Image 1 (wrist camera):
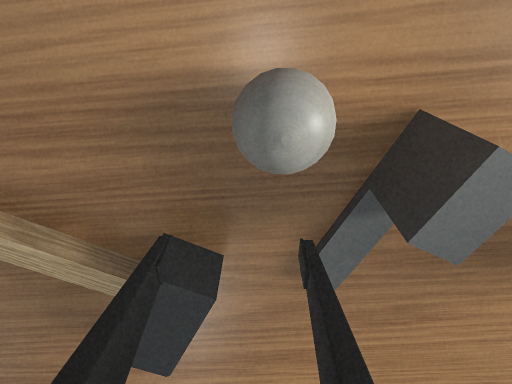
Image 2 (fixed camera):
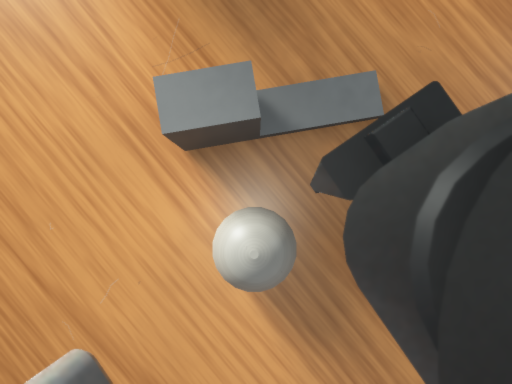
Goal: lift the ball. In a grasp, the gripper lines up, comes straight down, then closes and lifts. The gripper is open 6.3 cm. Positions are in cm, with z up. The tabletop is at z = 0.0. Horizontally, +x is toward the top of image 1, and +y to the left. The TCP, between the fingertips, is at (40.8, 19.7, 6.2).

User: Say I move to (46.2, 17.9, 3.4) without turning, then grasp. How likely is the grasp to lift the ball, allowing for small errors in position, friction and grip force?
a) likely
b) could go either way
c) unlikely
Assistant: b
